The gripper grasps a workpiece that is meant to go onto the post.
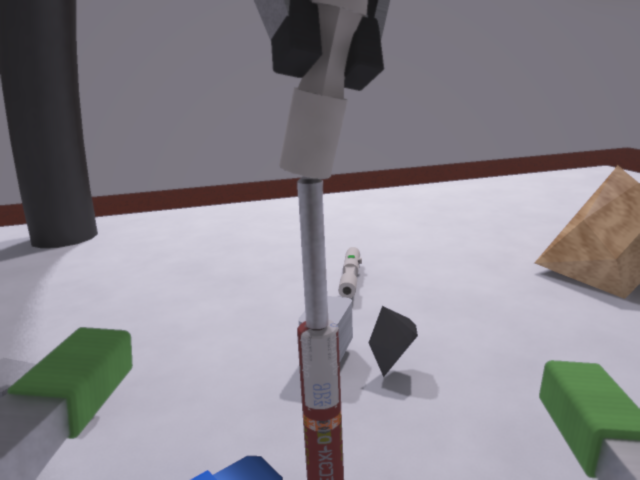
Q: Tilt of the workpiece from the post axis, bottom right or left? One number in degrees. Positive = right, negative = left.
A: -15
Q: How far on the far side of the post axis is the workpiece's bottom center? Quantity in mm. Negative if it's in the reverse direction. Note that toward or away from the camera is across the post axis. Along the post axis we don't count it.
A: -1.0
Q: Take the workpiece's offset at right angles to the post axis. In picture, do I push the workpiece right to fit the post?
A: Yes
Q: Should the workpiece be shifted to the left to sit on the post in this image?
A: No
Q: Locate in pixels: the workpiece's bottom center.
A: [304, 171]
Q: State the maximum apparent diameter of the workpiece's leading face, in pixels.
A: 53 px
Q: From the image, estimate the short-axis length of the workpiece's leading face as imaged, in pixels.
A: 10 px
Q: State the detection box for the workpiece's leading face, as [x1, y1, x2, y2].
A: [279, 164, 330, 179]
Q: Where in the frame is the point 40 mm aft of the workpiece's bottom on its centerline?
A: [337, 13]
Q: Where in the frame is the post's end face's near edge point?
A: [309, 179]
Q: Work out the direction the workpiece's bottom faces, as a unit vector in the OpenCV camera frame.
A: [-0.22, 0.93, 0.30]
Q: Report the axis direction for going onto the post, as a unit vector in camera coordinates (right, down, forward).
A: [0.04, 0.95, 0.31]
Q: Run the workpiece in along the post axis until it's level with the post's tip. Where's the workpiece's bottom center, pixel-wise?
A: [305, 178]
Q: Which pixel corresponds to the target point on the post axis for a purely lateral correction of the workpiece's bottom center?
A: [309, 170]
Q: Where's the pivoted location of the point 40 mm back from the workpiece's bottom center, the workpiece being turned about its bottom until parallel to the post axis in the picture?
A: [295, 9]
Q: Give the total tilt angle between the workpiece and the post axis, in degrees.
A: 15 deg
